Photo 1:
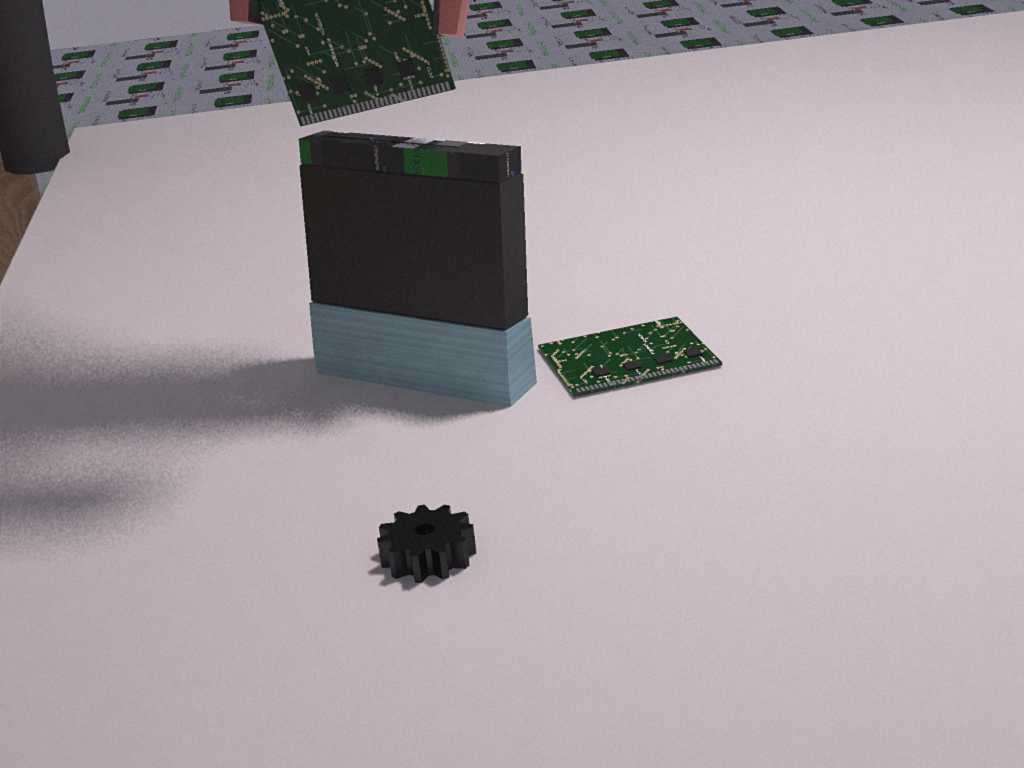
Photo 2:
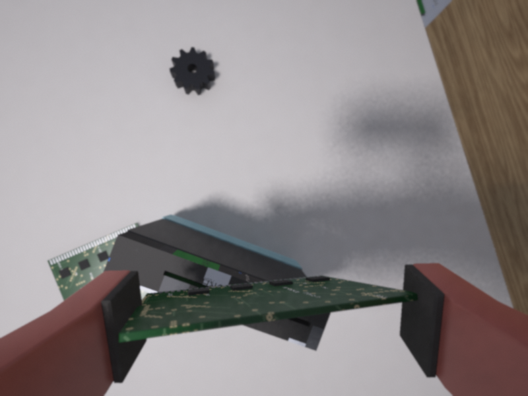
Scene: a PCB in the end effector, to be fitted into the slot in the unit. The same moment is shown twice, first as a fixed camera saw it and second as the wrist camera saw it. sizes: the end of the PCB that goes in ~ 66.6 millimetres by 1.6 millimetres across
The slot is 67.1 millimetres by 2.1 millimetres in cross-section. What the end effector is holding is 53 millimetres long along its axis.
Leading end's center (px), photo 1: [377, 107]
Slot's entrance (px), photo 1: [389, 141]
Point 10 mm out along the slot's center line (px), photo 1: [387, 117]
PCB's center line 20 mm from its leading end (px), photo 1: [361, 61]
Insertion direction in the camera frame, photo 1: [0.04, 0.93, 0.36]
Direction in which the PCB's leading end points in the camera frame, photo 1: [0.27, 0.84, 0.48]
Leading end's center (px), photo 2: [241, 285]
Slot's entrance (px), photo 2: [238, 299]
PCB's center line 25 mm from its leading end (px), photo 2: [258, 295]
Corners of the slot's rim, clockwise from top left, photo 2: [166, 270], [309, 321], [307, 326], [164, 275]
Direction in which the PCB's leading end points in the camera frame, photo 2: [-0.27, 0.16, 0.95]
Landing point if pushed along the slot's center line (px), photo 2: [241, 274]
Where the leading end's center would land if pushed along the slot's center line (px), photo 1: [380, 146]

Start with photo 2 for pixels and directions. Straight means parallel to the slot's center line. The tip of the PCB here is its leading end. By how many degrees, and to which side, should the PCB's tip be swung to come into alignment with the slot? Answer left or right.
12 degrees, right

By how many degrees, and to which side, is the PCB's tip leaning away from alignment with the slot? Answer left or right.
12 degrees, left

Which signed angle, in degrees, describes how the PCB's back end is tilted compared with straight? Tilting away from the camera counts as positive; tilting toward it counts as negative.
-11°

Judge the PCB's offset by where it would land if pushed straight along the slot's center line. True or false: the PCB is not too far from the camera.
True

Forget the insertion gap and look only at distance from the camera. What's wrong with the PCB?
Too close to the camera.

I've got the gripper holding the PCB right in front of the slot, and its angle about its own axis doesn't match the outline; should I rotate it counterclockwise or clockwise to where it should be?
Rotate it 23° clockwise.
